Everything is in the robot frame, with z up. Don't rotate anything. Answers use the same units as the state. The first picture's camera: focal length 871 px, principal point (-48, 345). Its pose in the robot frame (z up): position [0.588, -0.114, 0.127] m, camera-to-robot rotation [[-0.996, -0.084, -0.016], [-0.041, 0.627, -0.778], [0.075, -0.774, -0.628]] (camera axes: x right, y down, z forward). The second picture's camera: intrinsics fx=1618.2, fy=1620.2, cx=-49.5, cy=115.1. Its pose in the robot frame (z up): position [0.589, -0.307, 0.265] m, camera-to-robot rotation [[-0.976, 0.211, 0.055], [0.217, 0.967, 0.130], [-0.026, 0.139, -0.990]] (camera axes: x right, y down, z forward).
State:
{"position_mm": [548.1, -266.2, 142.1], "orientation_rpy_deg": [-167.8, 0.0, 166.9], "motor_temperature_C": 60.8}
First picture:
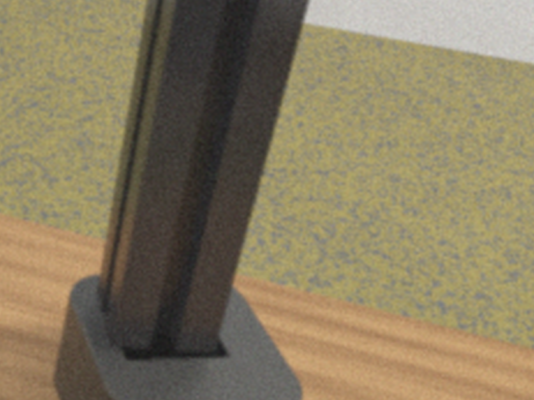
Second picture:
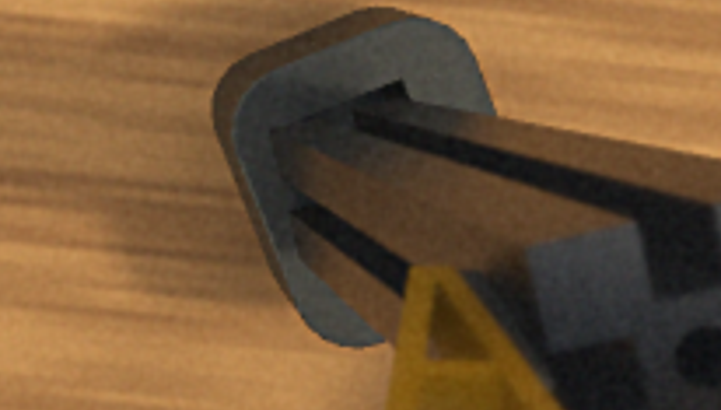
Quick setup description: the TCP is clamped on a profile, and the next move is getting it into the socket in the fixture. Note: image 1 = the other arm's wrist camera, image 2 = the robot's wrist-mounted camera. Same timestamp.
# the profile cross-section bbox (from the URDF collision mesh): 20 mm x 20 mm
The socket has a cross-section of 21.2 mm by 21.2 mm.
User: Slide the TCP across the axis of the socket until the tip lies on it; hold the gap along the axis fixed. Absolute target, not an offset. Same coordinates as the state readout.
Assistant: [546.0, -266.9, 142.1]

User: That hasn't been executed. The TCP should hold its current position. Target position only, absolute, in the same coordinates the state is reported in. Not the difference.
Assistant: [548.1, -266.2, 142.1]
